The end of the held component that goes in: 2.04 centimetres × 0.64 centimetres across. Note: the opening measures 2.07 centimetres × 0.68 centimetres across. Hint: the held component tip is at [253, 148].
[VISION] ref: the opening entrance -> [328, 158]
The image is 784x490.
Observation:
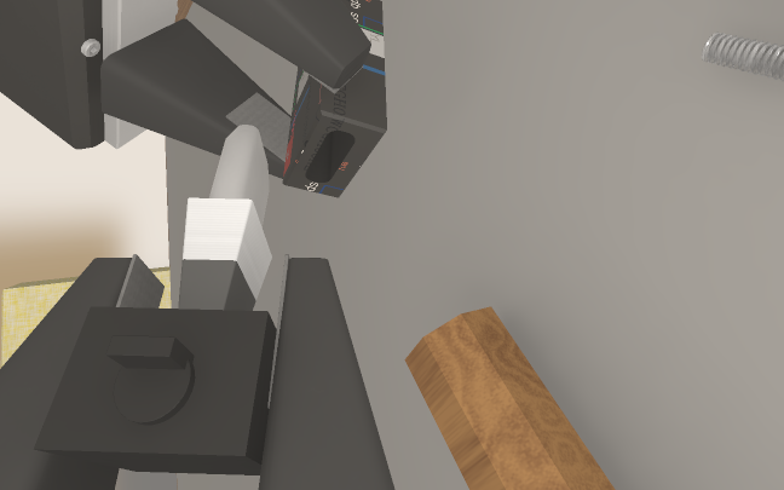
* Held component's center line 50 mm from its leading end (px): [196, 394]
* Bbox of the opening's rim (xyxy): [305, 130, 354, 182]
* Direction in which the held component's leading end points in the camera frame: [0.03, -0.79, 0.61]
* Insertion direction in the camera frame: [0.00, -0.80, 0.60]
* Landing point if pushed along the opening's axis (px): [254, 139]
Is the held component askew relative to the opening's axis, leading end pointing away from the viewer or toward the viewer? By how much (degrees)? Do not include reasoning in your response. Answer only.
0 degrees
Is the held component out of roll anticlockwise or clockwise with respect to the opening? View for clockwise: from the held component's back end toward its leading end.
Anticlockwise
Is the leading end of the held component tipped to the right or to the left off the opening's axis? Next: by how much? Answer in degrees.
Right, 2 degrees
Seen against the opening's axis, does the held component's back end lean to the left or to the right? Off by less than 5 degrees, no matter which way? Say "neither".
neither
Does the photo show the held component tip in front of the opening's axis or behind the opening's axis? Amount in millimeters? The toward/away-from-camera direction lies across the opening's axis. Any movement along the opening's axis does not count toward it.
In front, 3.6 mm
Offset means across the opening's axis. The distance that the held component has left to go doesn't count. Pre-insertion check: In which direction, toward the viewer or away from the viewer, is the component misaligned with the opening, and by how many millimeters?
Toward the viewer, 3.6 mm
